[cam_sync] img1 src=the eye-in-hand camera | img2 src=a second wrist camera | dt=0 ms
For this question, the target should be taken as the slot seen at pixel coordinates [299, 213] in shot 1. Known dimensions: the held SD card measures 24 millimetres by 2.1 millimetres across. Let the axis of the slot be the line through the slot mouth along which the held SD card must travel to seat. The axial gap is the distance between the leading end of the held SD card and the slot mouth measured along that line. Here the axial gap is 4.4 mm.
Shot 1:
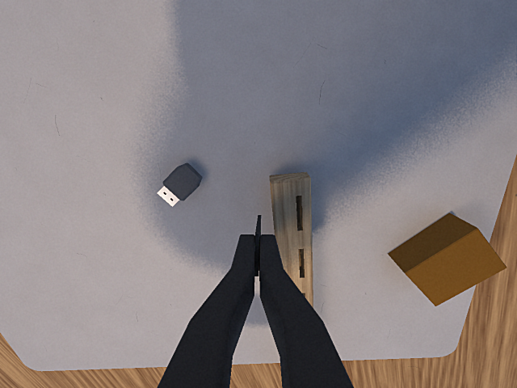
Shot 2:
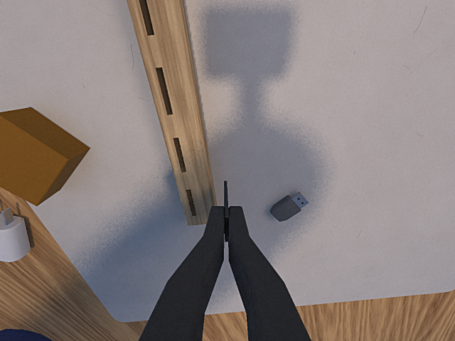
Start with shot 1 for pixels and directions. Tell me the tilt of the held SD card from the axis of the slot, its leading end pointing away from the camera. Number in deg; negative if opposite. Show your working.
If it were straight, the held SD card would be seen about 31° from end-on
It's seen about 21° from end-on
Its rear end leans 31 - 21 = 10° towards the camera, so its leading end points away from the camera
Answer: +10
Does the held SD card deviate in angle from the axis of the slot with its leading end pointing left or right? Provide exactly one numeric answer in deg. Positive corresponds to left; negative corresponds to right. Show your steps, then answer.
Leading end at (259, 232)
30 mm back along its center line: (257, 253)
If it were straight, that would be at (257, 262)
The difference has a component of 1.0 px right
At about 1.89 px/mm, that's 1.0 / 1.89 = 0.5 mm
Its rear end leans asin(0.5 / 30) = 1° that way, so its leading end points left
Answer: +1
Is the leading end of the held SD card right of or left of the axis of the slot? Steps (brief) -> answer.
Leading end at (259, 232), slot at (299, 213)
Gap along the axis ≈ 4.4 mm
Pushed straight in, it lands at (259, 229)
Its miss has a component of 41.6 px left
Scale that way ≈ 1.5 px/mm
Offset = 41.6 / 1.5 = 27.7 mm
Answer: Left
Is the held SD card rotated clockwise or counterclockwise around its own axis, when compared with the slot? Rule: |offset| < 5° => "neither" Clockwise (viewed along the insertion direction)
Clockwise
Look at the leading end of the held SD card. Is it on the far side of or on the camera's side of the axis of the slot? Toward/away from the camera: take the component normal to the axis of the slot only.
Far side
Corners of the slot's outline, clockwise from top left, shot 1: (295, 196), (301, 195), (302, 230), (297, 230)
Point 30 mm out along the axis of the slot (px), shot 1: (307, 238)
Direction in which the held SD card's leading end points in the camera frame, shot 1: [0.04, -0.19, 0.98]
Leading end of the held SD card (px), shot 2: (225, 193)
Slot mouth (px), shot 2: (191, 203)
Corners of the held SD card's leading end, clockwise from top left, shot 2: (223, 180), (226, 180), (226, 204), (223, 204)
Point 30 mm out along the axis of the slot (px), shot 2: (184, 232)
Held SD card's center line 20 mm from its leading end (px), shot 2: (226, 214)
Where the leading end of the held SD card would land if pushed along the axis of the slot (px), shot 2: (225, 189)
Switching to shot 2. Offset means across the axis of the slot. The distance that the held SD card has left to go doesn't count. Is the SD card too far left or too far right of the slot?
right
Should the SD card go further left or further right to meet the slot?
left
